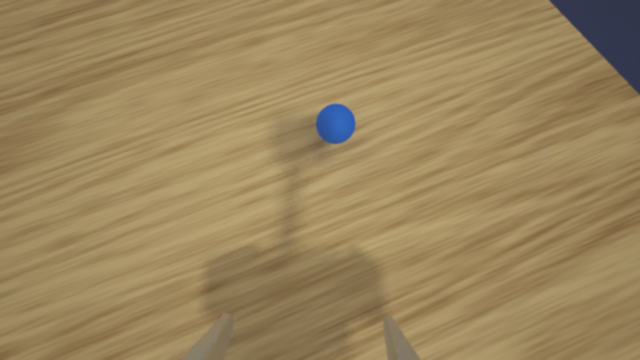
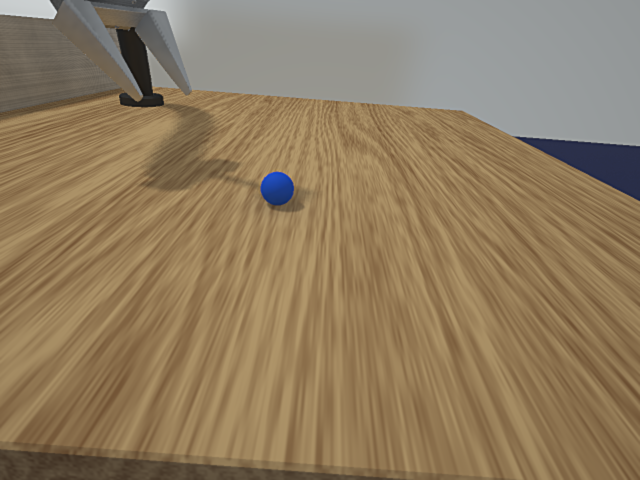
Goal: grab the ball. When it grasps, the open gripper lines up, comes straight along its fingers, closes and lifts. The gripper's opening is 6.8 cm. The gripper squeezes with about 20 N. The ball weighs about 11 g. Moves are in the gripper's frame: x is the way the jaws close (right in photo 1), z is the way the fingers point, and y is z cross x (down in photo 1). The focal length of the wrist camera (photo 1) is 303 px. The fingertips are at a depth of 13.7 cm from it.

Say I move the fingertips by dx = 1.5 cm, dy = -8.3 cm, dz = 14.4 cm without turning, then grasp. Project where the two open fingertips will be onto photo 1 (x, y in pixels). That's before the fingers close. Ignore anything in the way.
[295, 104] and [379, 104]

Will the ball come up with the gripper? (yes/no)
no

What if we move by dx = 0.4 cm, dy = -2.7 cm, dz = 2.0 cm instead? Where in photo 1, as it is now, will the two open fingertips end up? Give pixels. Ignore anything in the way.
[248, 244] and [389, 246]

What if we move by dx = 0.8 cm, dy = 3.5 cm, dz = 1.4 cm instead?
[262, 351] and [390, 354]

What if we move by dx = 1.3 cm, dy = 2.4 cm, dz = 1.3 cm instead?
[270, 338] and [401, 341]

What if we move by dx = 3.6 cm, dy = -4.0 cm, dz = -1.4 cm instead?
[307, 262] and [498, 265]

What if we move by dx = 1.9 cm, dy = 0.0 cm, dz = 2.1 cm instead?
[281, 289] and [414, 292]

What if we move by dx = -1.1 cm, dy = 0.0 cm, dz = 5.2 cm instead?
[241, 255] and [351, 257]

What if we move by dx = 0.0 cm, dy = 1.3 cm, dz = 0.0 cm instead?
[235, 342] and [381, 345]

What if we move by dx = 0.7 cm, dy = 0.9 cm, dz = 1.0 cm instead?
[255, 318] and [394, 321]
